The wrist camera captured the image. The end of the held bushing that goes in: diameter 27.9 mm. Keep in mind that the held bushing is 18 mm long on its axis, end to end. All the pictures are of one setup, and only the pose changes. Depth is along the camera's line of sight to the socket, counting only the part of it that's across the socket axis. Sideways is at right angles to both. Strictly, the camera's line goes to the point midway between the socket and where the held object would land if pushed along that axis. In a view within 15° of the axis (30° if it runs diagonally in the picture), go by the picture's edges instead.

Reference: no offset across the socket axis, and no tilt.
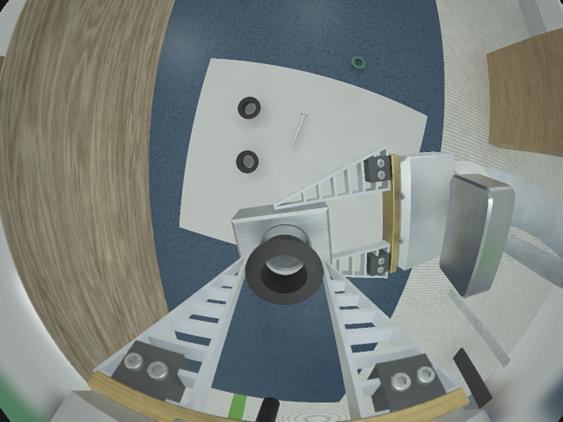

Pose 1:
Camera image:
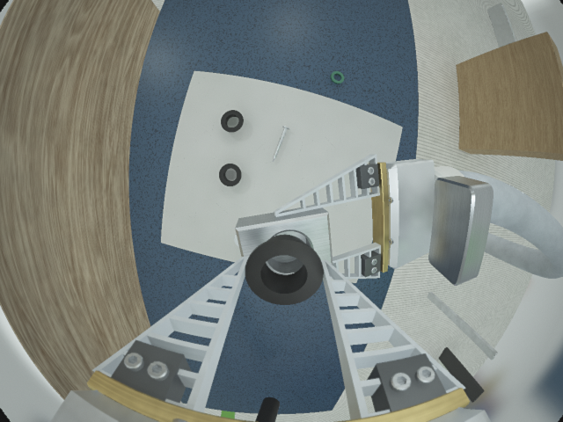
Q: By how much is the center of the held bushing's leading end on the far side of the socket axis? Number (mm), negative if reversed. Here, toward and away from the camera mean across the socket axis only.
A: -4.9
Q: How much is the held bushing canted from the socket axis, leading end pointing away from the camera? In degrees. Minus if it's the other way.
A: -2
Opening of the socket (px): (289, 254)
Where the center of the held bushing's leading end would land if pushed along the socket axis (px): (282, 248)
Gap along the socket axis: 13.8 mm

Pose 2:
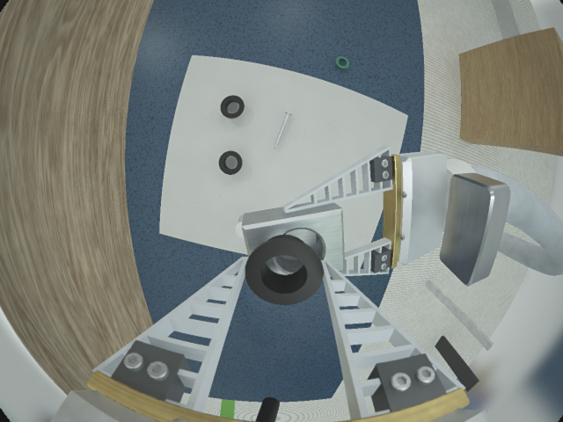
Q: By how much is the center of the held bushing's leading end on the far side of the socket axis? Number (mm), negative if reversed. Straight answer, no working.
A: -2.9
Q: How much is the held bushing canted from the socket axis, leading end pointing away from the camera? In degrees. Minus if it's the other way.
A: 2
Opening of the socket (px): (299, 253)
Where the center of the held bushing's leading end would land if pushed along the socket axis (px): (283, 253)
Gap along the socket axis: 4.9 mm

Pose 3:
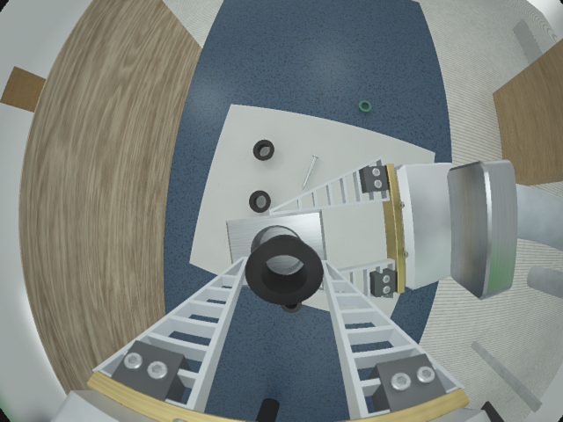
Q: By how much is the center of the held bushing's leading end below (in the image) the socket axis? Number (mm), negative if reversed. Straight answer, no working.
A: 1.9
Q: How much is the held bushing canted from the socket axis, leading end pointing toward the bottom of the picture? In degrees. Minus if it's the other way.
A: -16
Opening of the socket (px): (277, 252)
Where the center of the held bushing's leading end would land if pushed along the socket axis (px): (285, 256)
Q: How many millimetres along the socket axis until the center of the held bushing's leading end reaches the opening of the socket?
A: Can't tell exactly when looking along the axis: about 1 to 14 mm. A look from the side would settle it.

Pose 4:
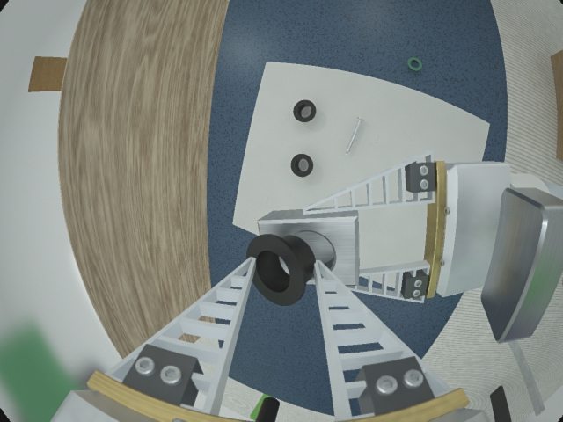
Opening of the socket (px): (308, 256)
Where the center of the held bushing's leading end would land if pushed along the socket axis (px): (297, 254)
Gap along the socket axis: 6.7 mm

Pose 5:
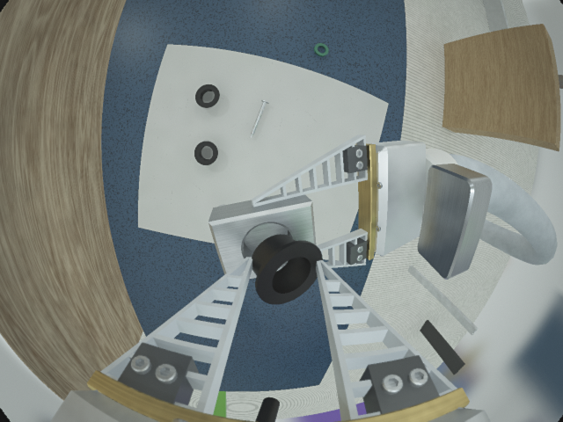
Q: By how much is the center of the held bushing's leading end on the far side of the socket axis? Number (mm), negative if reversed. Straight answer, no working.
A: 2.8
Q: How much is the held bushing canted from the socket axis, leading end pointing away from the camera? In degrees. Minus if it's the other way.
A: -10
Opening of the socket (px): (269, 247)
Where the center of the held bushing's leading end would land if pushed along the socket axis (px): (272, 251)
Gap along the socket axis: 6.1 mm

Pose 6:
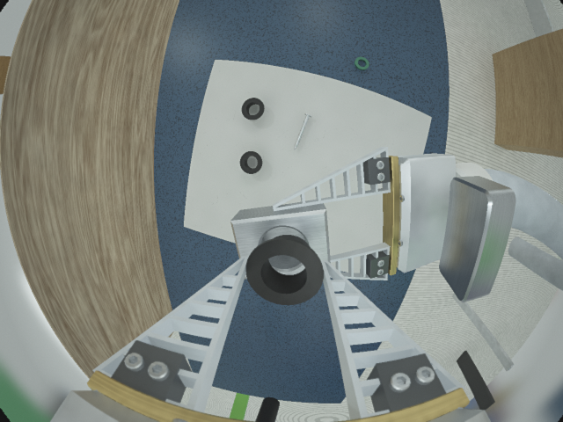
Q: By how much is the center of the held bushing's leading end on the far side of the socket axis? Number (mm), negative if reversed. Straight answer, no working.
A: -1.5
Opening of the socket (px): (283, 249)
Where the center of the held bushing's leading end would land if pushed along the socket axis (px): (288, 248)
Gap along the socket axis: 12.2 mm

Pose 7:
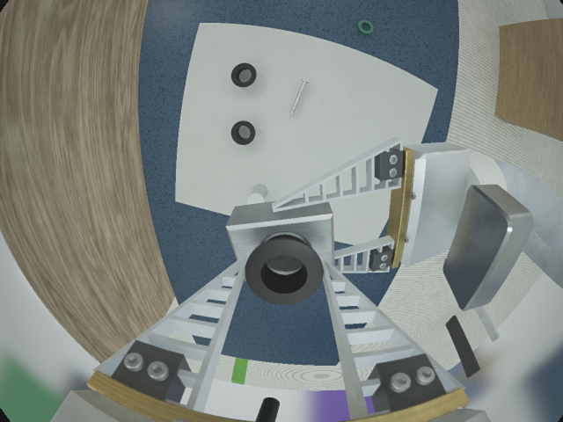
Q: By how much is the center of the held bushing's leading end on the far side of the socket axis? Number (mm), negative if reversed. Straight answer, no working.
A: -0.2
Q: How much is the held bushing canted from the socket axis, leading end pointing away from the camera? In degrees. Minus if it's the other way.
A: 12
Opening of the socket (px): (285, 254)
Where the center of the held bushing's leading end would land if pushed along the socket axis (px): (284, 254)
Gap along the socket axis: 2.9 mm
